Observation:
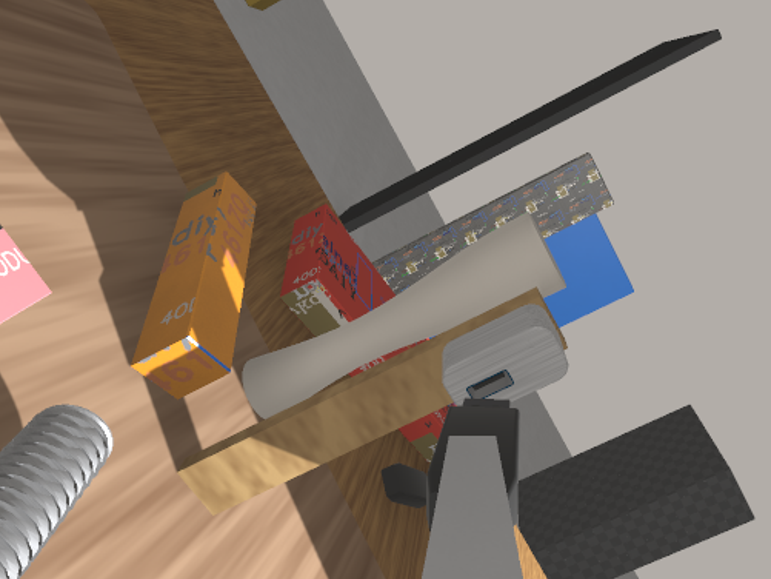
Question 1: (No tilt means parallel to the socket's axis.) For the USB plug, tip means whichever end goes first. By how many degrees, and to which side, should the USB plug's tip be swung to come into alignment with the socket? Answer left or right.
6 degrees, left
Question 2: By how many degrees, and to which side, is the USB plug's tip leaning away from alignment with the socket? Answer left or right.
6 degrees, right
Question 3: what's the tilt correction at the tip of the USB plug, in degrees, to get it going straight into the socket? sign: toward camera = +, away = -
+15°
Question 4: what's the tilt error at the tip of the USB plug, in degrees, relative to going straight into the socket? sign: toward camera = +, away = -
-15°
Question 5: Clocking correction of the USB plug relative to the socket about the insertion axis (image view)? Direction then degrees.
CCW 28 deg
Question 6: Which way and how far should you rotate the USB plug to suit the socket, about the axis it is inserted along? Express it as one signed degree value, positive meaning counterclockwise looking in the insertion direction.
+28°
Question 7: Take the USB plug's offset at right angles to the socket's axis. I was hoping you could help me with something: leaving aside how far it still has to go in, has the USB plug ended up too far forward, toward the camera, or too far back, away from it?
forward
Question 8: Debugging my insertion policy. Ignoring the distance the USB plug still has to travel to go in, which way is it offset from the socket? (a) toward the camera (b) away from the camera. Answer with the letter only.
a
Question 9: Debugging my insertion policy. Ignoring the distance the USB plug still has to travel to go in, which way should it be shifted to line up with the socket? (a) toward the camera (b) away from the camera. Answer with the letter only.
b
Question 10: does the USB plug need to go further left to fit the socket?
no
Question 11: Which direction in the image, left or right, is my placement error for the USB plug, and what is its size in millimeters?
Left, 1.4 mm
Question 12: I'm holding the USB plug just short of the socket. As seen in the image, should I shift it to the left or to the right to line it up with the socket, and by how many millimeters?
To the right, 1.4 mm
